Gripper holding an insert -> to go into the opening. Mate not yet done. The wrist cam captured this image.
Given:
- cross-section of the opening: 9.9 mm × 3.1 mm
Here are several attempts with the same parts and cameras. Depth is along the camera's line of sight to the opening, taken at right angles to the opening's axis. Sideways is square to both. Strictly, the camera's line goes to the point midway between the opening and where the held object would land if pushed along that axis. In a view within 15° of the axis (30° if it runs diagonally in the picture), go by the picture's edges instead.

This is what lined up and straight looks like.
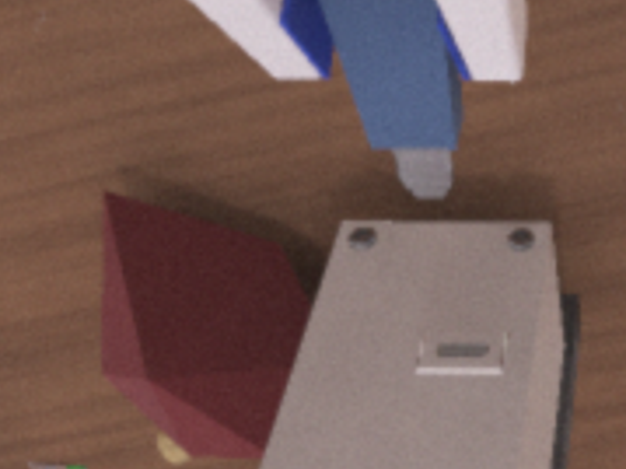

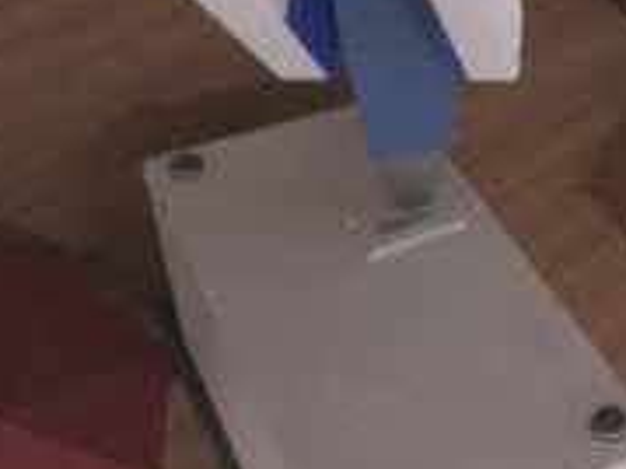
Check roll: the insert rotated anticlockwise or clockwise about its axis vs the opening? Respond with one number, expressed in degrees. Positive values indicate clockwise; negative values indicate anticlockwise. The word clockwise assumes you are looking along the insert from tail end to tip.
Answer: 14

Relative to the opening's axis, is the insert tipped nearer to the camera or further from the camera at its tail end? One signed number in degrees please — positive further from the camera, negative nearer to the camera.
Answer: 2

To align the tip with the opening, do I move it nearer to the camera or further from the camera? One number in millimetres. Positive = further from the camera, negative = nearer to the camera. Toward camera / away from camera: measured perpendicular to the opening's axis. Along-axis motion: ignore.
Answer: -3.0
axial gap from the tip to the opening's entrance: 0.3 mm

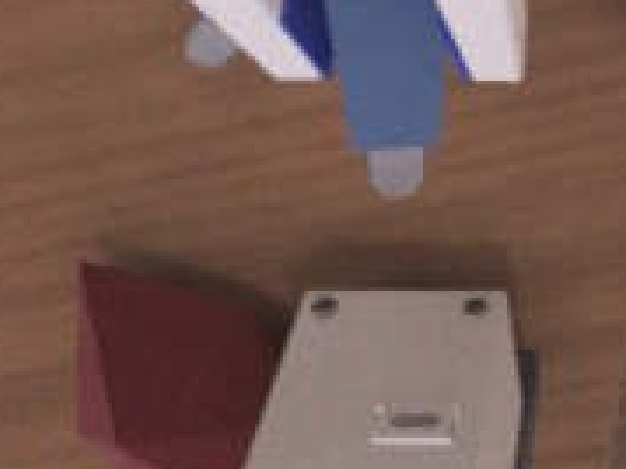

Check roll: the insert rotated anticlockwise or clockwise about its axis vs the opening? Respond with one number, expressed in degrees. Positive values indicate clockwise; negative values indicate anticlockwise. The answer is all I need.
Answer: -16
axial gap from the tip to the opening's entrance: 59.9 mm

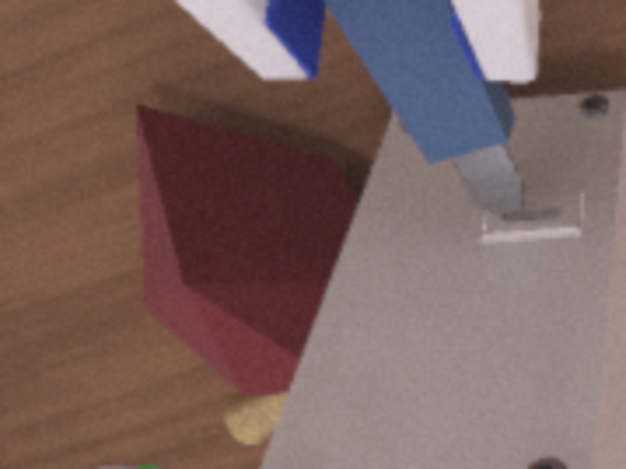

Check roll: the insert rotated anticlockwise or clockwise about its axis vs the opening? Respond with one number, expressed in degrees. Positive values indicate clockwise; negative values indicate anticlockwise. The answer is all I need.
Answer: 0

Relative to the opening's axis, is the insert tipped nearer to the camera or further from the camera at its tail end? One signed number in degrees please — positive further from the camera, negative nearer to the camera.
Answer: 11

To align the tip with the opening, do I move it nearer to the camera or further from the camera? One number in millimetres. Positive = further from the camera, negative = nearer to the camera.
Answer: 0.2
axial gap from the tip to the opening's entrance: 2.1 mm

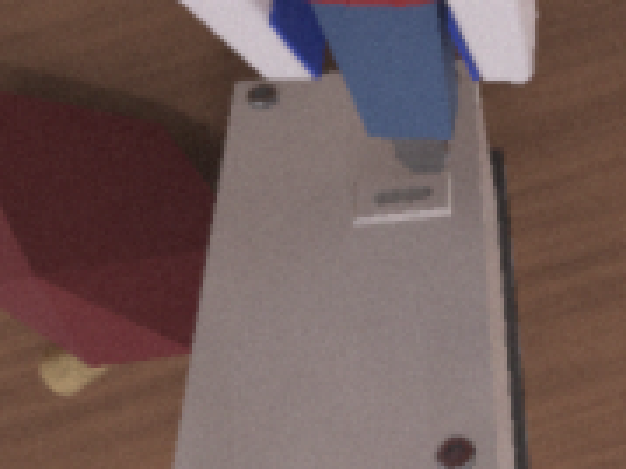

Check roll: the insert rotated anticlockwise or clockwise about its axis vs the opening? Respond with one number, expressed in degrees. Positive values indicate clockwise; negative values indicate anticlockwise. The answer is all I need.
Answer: 10

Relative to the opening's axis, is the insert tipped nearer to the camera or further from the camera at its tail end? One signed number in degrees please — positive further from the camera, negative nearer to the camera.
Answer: -6
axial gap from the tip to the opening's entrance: 5.0 mm

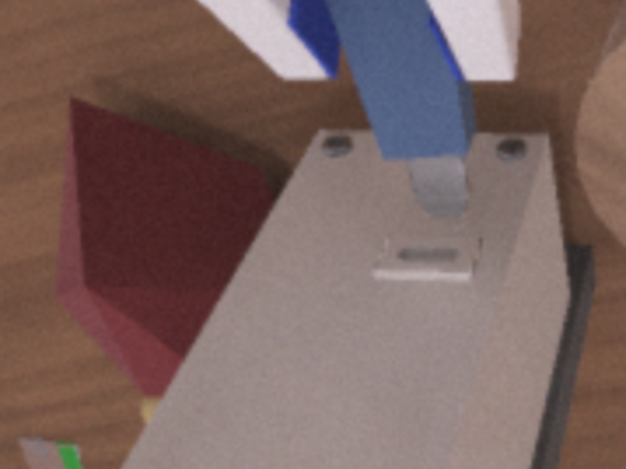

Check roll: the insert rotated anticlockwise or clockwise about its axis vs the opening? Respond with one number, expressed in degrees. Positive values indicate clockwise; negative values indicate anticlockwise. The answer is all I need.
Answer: -4

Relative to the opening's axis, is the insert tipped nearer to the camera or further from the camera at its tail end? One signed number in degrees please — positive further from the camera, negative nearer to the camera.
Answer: 7
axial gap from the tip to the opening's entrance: 6.7 mm

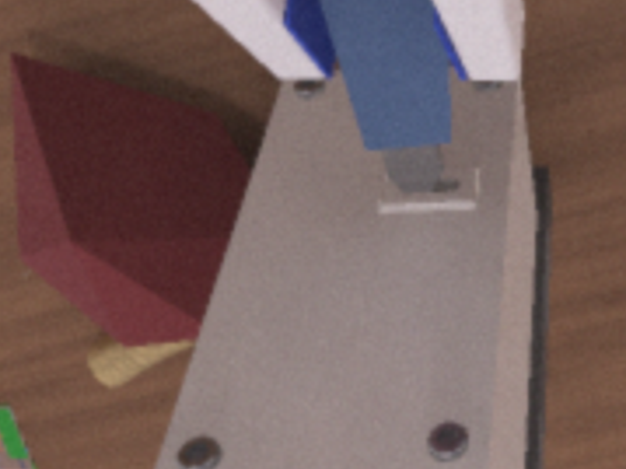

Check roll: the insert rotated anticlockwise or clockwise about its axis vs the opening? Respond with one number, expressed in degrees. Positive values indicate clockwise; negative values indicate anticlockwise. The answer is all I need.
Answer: -7

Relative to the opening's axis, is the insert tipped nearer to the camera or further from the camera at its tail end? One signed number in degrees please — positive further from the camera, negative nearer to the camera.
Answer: -3

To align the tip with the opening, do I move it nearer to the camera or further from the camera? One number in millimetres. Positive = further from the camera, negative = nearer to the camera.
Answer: 3.5
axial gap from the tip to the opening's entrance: 2.8 mm

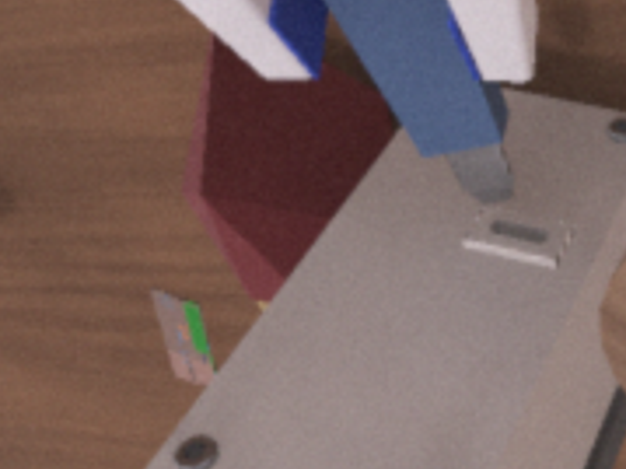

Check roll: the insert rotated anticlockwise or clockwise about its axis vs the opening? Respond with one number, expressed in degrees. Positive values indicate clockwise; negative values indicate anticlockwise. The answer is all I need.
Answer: -16

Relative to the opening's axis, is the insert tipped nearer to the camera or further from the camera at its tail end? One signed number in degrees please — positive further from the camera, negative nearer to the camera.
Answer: 7

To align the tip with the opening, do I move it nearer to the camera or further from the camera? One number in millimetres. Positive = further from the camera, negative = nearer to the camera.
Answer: -4.5
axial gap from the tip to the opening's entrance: 3.2 mm
